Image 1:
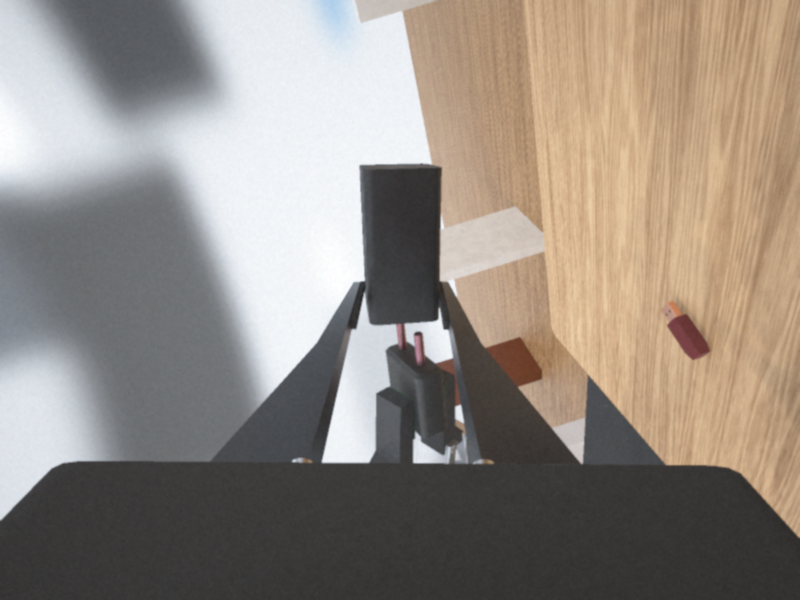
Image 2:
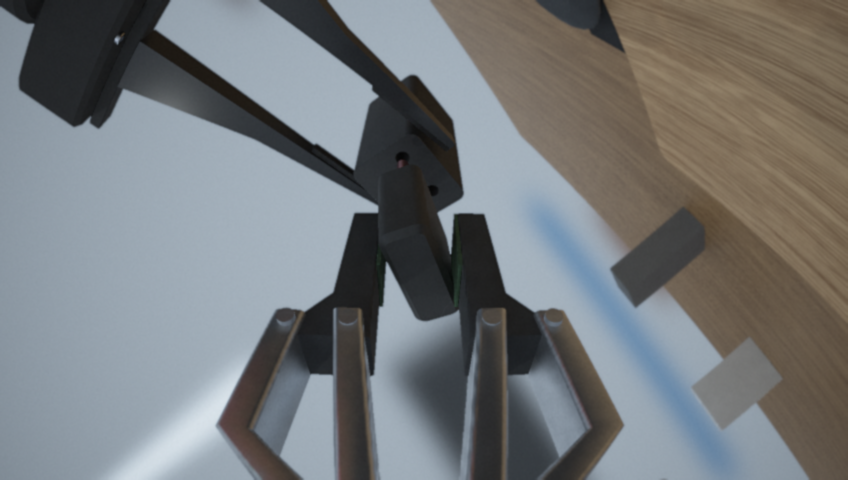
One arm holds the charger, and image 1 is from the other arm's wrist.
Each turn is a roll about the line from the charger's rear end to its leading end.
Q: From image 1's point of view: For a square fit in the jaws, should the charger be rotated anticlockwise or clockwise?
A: anticlockwise
